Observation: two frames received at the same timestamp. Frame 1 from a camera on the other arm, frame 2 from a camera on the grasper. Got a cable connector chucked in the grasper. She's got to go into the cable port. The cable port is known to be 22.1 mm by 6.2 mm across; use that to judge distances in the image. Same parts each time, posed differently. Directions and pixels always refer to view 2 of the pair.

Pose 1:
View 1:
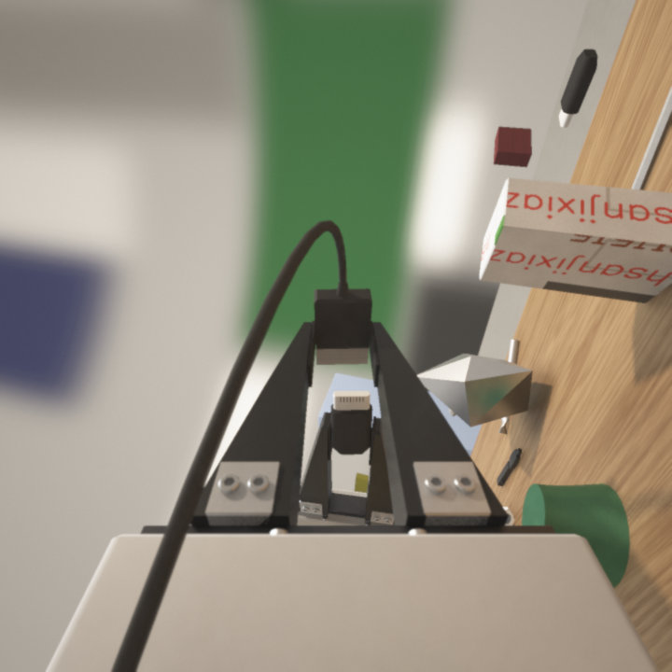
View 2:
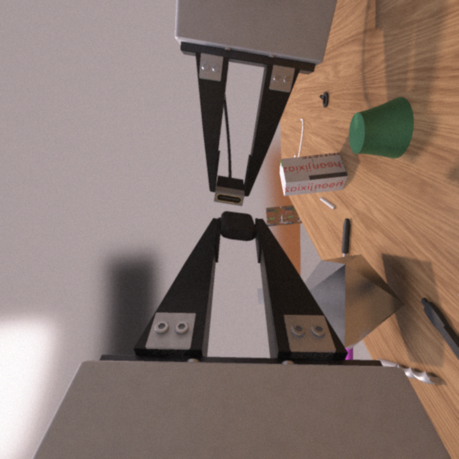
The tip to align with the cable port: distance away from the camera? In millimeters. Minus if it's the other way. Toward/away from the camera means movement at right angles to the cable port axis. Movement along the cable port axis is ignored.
-0.8
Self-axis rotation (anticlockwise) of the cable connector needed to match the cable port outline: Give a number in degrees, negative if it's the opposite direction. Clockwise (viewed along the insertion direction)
-2
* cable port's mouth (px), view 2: (229,198)
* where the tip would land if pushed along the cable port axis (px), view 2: (235,199)
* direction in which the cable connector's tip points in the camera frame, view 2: [-0.02, -0.34, 0.94]

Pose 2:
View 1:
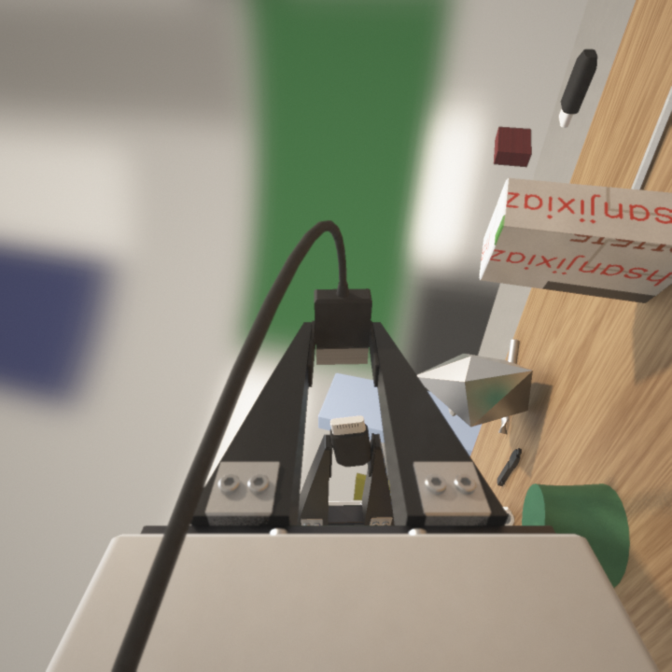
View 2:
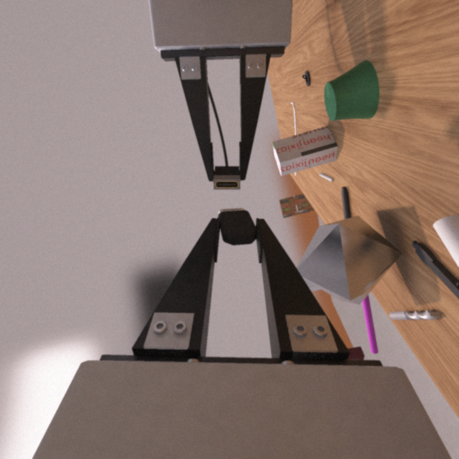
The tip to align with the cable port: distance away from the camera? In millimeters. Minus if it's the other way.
-0.4
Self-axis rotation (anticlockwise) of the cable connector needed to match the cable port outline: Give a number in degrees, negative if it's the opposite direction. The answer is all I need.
0
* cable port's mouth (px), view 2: (226,184)
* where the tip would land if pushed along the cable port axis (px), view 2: (231,184)
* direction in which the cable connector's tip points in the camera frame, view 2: [-0.14, -0.48, 0.86]

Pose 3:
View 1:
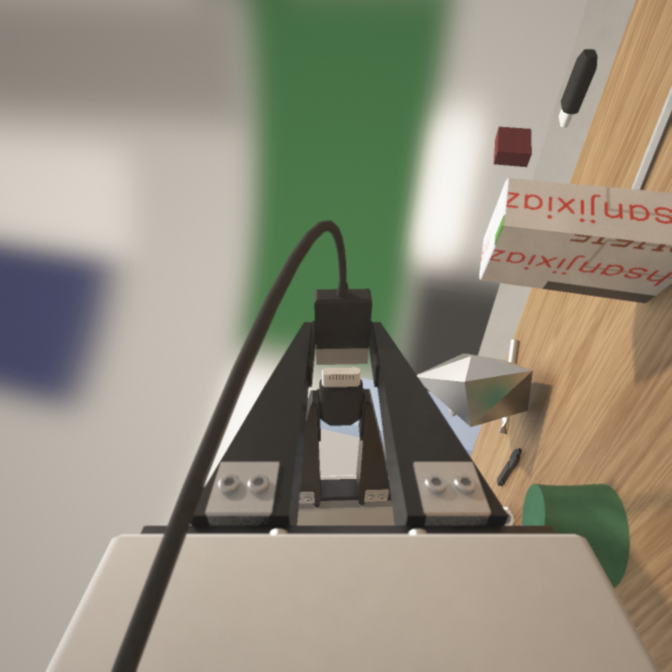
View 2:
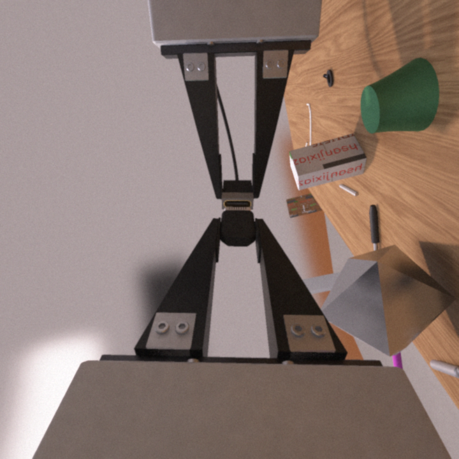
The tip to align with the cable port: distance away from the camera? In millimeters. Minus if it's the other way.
0.0
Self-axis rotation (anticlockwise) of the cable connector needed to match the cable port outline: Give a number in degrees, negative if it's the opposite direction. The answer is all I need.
0
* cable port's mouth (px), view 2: (237,204)
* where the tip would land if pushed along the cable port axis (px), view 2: (237,204)
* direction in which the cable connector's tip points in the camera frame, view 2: [0.02, -0.54, 0.84]

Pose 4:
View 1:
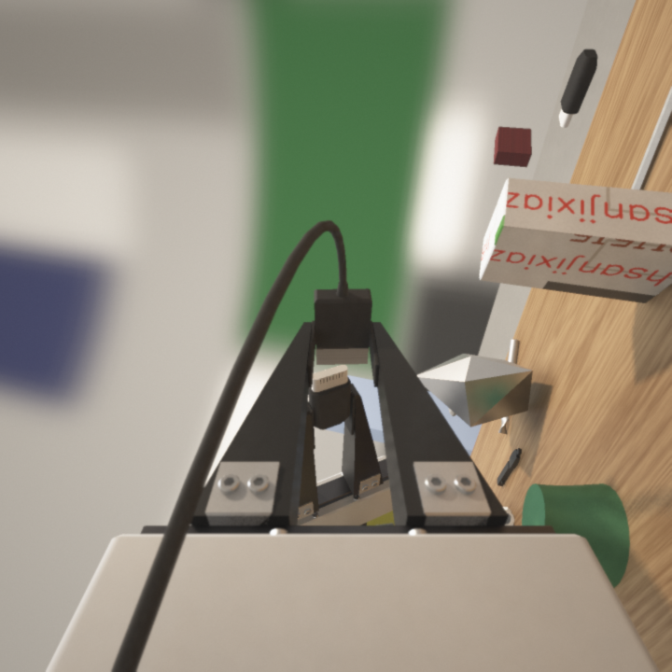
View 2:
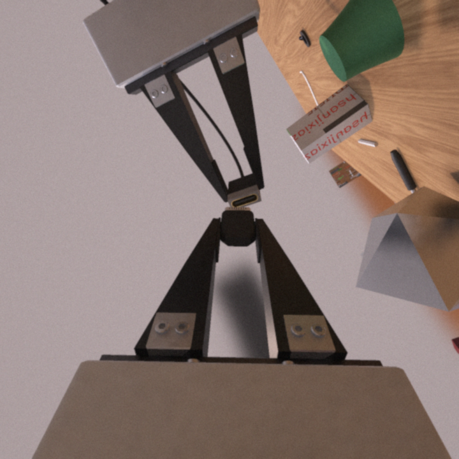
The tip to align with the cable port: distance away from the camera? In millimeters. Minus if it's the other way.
-2.2
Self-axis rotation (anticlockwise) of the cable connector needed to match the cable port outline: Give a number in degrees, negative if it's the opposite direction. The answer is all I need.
22
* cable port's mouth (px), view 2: (244,200)
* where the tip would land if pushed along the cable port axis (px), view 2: (237,203)
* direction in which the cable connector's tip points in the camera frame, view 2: [0.02, -0.54, 0.84]
